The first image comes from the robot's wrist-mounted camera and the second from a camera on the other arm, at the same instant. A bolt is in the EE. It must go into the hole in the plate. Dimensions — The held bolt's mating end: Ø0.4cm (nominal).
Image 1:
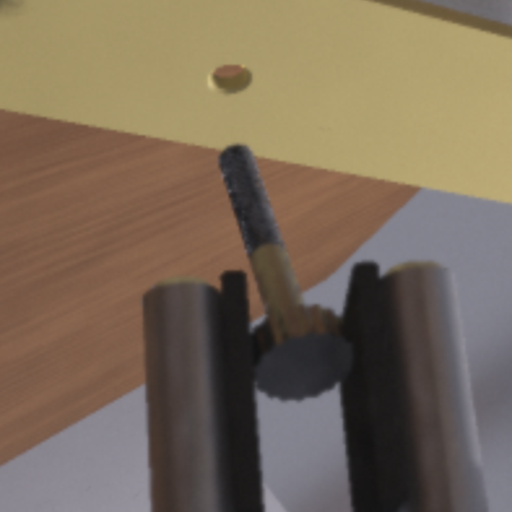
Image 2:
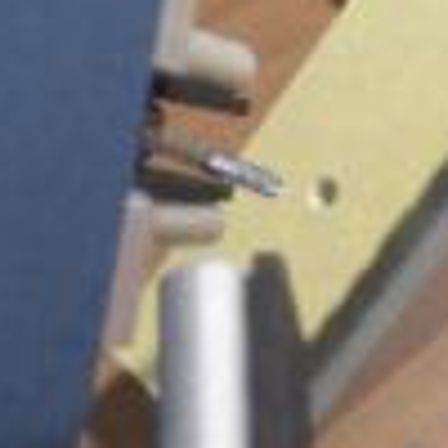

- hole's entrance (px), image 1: (230, 79)
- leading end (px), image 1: (235, 157)
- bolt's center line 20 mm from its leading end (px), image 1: (278, 286)
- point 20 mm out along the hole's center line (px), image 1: (252, 224)
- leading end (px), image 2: (273, 185)
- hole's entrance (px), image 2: (324, 192)
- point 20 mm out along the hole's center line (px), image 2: (259, 176)
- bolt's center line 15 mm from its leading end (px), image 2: (203, 158)
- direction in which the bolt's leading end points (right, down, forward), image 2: [0.57, 0.20, 0.80]
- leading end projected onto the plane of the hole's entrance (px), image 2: (312, 195)
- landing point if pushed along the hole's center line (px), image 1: (222, 69)

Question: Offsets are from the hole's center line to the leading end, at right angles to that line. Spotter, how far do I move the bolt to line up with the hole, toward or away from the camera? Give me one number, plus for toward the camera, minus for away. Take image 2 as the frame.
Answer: +1.9 mm

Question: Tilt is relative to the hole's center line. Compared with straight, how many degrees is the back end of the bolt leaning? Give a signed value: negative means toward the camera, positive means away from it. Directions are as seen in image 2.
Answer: +14°

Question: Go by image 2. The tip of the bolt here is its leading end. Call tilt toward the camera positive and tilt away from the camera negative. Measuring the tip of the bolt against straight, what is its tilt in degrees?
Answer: +14°

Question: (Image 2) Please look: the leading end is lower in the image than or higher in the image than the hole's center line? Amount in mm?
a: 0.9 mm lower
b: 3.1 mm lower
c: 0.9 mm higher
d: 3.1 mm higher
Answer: a

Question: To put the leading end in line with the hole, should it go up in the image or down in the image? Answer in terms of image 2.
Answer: up

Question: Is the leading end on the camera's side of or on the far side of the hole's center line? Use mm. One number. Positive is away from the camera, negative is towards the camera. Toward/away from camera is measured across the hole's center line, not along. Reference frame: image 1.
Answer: -2.0

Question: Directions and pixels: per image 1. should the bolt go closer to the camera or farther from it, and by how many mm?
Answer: farther from the camera, 2.0 mm

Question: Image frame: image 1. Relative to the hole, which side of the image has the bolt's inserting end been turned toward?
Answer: Left

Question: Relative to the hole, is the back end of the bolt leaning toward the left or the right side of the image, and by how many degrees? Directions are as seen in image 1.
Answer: Toward the right side, 7 degrees

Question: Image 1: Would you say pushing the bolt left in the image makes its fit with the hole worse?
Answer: Yes
